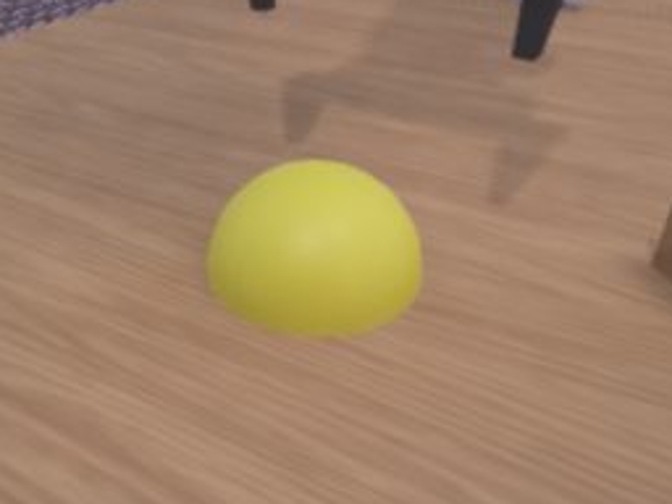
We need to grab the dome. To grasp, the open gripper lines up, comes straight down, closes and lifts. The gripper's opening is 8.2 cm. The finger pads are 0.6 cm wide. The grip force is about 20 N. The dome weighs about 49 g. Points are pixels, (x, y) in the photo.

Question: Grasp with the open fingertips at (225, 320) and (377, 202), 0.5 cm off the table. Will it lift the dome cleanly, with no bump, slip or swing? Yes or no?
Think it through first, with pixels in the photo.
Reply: Way in: clear.
The fingers overlap it by 2.9 cm from their tips.
Width at the pads: 6.6 cm
Once gripped, the pads press on it about 15° from head-on.
Weight: about 49 g
Center of mass: (314, 233), 0.1 cm horizontally from the middle of where it's gripped
The pads can hold that.
Answer: Yes
